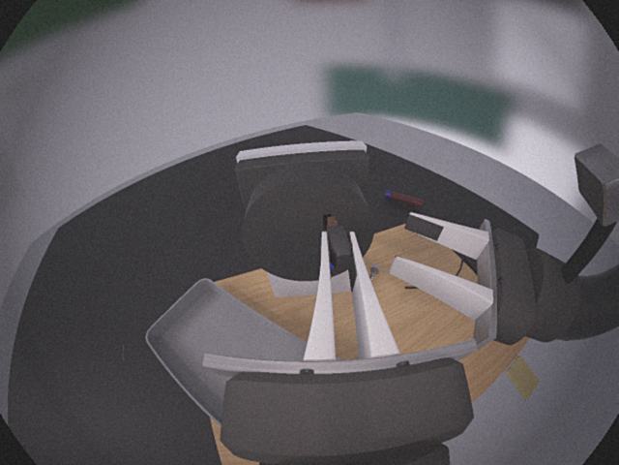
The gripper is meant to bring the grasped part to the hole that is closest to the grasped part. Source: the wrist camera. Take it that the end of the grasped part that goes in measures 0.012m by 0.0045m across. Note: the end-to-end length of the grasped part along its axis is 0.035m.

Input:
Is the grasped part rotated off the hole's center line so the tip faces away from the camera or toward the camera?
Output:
Away

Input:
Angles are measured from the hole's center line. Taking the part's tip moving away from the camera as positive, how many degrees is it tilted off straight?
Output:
3°

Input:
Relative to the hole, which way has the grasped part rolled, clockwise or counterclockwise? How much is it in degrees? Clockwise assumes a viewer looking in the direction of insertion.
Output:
4° clockwise

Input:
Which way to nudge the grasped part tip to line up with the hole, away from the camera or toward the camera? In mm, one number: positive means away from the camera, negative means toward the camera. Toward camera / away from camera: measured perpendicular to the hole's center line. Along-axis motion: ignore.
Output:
2.7

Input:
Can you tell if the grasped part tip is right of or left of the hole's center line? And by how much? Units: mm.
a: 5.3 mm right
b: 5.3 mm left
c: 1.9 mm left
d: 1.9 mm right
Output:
d

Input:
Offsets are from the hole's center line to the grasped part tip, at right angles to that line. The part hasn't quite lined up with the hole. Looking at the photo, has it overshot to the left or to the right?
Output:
It has overshot to the right.

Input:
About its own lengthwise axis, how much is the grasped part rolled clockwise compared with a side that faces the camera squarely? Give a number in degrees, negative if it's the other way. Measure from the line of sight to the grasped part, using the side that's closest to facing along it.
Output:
18

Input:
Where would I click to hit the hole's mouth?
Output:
x=327, y=222

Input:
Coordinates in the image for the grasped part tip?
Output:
x=330, y=224

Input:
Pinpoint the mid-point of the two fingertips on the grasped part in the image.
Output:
x=336, y=240

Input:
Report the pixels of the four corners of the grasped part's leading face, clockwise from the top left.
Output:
x=327, y=216, x=334, y=216, x=333, y=231, x=326, y=232

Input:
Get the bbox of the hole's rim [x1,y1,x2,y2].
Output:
[322, 214, 330, 229]

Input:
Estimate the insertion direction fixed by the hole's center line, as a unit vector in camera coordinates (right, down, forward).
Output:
[-0.06, -0.64, 0.76]

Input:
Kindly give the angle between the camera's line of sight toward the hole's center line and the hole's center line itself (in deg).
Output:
38

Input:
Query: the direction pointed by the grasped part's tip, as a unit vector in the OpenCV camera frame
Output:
[-0.12, -0.59, 0.80]

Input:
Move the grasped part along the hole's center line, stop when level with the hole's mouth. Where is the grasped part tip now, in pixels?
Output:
x=329, y=218

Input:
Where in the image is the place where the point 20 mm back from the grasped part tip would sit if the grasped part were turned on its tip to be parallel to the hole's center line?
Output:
x=335, y=246
